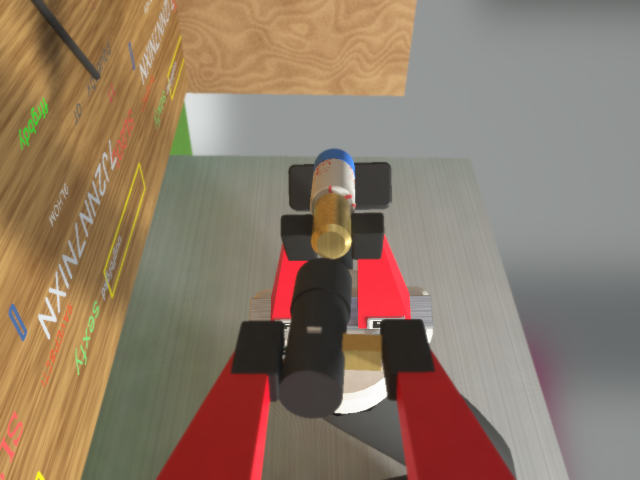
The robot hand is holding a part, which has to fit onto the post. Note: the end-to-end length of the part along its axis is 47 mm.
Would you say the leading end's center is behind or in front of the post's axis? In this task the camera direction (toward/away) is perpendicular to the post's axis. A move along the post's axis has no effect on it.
behind

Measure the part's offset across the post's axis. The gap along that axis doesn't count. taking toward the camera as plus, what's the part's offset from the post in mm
-4.0 mm

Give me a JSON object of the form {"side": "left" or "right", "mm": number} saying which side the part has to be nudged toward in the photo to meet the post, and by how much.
{"side": "right", "mm": 1.6}

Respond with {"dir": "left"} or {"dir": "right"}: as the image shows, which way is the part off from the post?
{"dir": "left"}

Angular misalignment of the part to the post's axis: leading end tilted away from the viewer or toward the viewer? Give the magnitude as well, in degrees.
2° toward

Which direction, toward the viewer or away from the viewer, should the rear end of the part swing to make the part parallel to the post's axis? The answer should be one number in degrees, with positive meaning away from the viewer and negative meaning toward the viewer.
-2

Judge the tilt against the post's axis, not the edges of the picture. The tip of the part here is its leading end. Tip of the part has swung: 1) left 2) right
2

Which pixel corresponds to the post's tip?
x=331, y=244

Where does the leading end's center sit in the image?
x=324, y=280

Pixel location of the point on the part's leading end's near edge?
x=325, y=257

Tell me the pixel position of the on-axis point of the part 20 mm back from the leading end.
x=318, y=323

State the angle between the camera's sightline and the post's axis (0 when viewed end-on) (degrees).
29

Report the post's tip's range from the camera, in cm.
19.5 cm

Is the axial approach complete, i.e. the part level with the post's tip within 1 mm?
no

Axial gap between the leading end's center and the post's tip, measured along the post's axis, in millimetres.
15.4 mm

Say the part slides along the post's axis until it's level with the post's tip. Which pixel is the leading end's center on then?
x=325, y=255

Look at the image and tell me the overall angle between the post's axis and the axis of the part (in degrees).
3
